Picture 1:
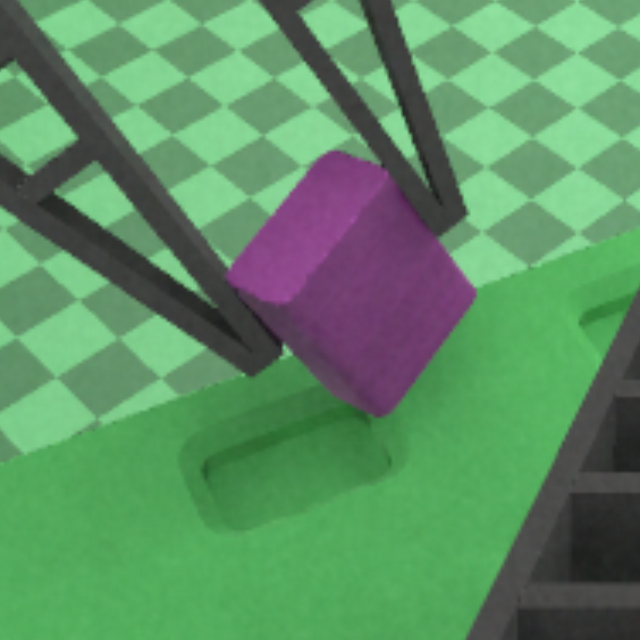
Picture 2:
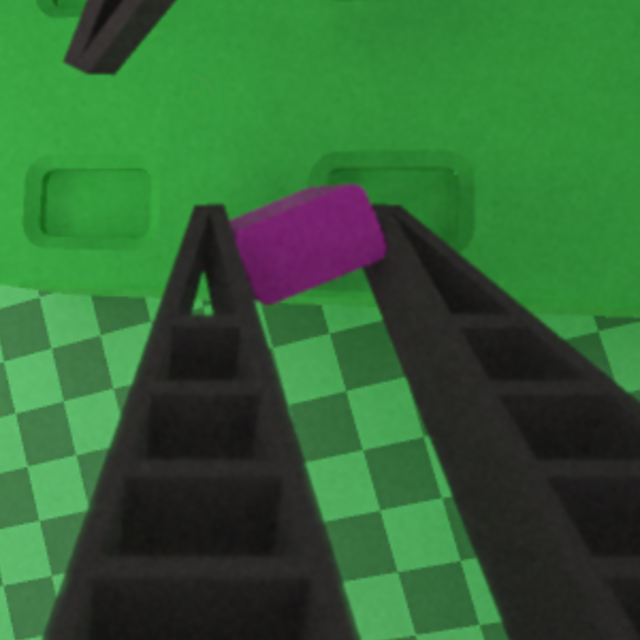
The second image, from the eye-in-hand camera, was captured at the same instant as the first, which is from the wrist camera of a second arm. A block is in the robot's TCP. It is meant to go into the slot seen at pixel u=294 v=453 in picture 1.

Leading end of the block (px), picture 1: (403, 341)
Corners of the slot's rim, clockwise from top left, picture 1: (192, 448), (357, 385), (397, 458), (227, 526)
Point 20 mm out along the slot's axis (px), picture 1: (269, 318)
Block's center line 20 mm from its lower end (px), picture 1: (306, 225)
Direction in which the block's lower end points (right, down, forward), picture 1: [0.38, 0.59, 0.71]
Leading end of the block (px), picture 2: (275, 239)
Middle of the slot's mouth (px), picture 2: (389, 203)
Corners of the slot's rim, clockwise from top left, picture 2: (323, 165), (459, 164), (458, 243), (321, 240)
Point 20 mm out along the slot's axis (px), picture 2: (373, 182)
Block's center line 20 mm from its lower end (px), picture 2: (310, 244)
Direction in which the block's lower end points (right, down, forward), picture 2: [0.00, -0.01, 1.00]
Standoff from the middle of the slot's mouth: 3.7 mm
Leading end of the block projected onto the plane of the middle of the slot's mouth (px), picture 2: (280, 242)
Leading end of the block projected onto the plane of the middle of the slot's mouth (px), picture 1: (405, 364)
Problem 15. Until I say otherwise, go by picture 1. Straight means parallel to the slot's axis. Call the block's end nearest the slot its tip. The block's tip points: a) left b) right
b
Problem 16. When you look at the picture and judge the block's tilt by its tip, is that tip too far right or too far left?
The tip is too far right.
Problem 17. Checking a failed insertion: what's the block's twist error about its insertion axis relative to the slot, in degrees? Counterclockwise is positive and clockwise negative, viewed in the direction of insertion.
24°
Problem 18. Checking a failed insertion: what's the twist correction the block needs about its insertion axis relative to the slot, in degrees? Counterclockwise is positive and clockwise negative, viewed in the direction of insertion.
-24°
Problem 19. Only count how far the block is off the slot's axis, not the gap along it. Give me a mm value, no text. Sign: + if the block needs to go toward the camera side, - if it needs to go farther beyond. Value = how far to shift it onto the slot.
9.4
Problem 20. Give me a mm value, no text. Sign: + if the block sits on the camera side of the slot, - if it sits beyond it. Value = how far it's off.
-9.4
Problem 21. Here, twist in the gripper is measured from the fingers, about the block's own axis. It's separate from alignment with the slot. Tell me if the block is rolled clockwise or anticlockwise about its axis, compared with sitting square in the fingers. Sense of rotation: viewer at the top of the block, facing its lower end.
Anticlockwise
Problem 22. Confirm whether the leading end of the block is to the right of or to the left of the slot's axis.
Right
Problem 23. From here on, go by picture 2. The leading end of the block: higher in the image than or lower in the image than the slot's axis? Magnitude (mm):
Lower, 4.7 mm
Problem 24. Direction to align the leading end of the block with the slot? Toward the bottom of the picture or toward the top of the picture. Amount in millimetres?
Up, 4.7 mm
